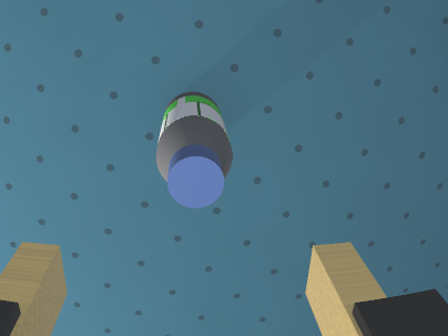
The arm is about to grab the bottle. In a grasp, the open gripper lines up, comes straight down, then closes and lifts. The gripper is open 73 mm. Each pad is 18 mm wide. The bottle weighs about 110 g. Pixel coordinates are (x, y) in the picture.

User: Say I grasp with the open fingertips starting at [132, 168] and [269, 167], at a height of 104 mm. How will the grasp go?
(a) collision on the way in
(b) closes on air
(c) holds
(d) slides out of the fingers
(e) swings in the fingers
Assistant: c
